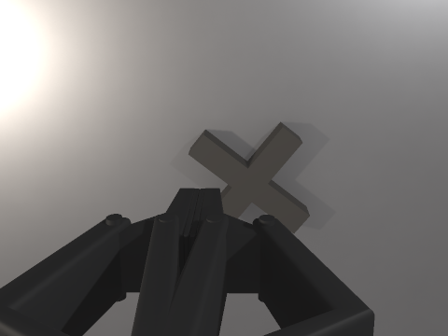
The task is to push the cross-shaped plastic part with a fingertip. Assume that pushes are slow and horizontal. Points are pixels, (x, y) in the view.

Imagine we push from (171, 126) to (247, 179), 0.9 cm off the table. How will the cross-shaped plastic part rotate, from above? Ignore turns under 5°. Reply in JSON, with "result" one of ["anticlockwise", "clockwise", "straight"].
{"result": "straight"}
